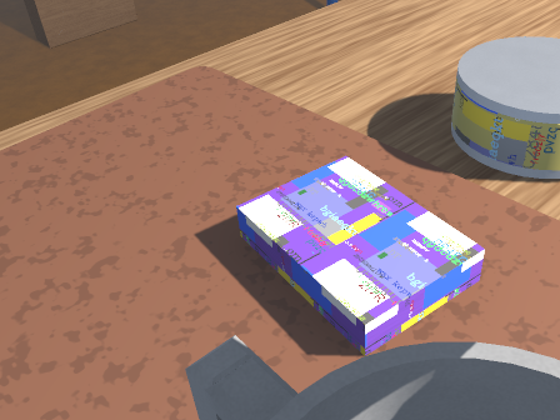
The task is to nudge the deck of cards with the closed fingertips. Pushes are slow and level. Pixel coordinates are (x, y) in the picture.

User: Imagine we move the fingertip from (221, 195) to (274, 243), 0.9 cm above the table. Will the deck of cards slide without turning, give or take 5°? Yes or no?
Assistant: No
